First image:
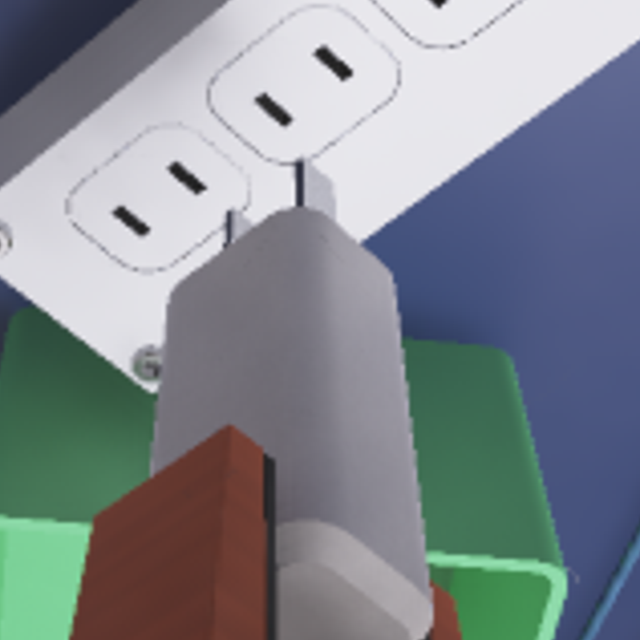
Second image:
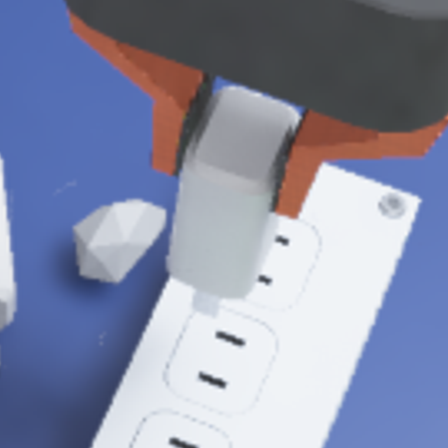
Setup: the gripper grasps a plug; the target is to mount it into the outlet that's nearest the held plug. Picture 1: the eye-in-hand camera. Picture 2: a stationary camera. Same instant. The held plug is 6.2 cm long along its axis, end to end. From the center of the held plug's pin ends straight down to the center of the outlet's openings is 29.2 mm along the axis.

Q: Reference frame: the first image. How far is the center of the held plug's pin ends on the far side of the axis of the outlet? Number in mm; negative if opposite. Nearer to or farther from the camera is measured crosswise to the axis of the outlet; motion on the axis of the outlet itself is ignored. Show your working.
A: The first image: tip at (279, 196), outlet at (303, 87)
The second image: tip at (213, 291), outlet at (221, 359)
Let g be the gap along the axis, d the offset away from the first image's camera, and s the offset to the right in the first image
s ≈ -4.5 mm
In the first image it looks 14.1 mm out along the axis: 0.58 g + 0.82 d + 0.02 s = 14.1
In the second image it looks 14.8 mm out along the axis: 0.52 g - 0.63 d + 0.57 s = 14.8
Solving: g = 29.3 mm, d = -3.4 mm
Final answer: -3.4

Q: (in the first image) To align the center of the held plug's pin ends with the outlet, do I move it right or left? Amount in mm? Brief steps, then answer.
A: Tip at (279, 196), outlet at (303, 87)
Gap along the axis ≈ 29.2 mm
Pushed straight in, it lands at (274, 71)
Its miss has a component of 28.5 px left
Scale that way ≈ 6.39 px/mm
Offset = 28.5 / 6.39 = 4.5 mm
Final answer: right, 4.5 mm

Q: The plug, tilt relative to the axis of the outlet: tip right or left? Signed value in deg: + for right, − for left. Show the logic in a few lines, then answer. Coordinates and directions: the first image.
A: Tip at (279, 196)
50 mm back along its center line: (281, 530)
If it were straight, that would be at (293, 531)
The difference has a component of 12.0 px left
At about 10.05 px/mm, that's 12.0 / 10.05 = 1.2 mm
Its back end leans asin(1.2 / 50) = 1° that way, so its tip points right
Final answer: 1
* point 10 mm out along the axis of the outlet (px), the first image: (306, 126)
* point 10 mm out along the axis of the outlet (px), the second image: (226, 337)
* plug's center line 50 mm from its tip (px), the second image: (238, 167)
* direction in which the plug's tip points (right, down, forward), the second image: [0.01, 0.54, 0.84]
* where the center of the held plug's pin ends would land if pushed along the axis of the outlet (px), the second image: (198, 356)
